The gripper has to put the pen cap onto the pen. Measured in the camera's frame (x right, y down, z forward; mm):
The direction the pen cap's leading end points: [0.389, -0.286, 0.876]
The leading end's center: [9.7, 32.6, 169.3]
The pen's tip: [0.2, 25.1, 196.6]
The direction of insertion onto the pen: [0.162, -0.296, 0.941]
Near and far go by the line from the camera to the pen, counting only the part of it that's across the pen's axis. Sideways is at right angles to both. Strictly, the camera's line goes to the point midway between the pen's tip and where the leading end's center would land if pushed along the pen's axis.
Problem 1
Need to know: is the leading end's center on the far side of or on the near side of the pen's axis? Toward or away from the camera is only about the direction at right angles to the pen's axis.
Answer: near side
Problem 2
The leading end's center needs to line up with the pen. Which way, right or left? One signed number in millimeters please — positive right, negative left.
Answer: -13.2
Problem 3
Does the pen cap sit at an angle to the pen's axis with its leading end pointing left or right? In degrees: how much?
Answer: right, 13.0°
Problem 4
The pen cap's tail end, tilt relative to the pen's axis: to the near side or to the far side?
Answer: far side
